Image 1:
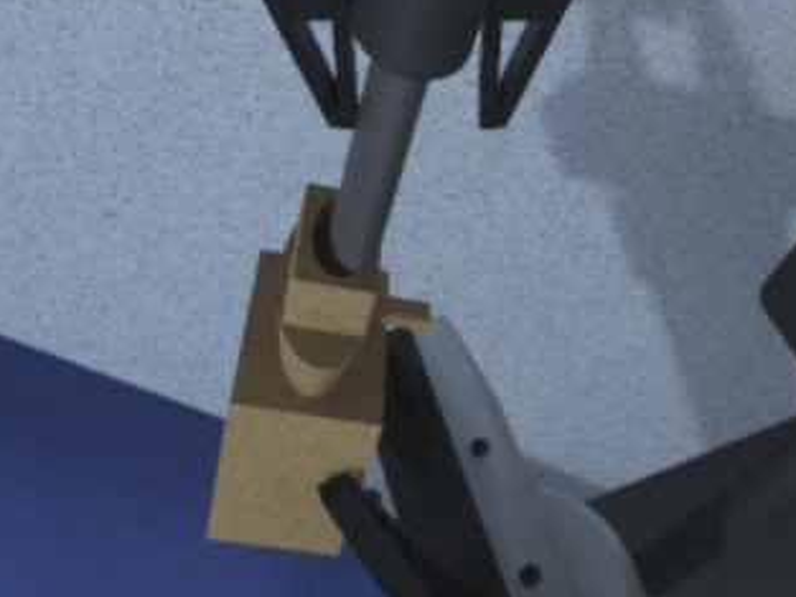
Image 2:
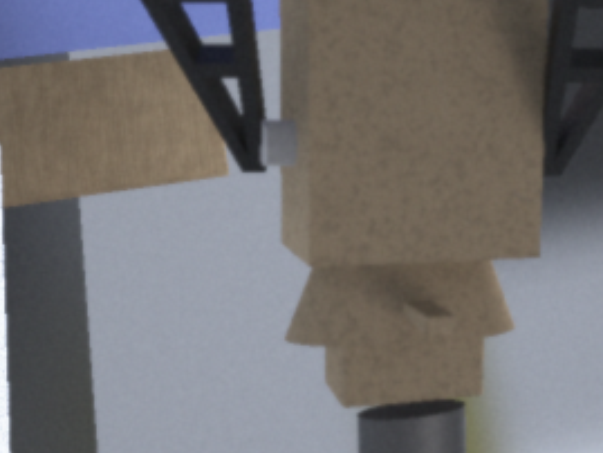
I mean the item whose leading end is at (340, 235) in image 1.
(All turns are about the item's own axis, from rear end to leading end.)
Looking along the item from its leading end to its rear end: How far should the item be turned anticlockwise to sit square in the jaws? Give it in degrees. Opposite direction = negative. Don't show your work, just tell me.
18
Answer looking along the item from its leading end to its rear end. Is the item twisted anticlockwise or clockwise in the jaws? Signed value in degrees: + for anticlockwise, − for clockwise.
-18
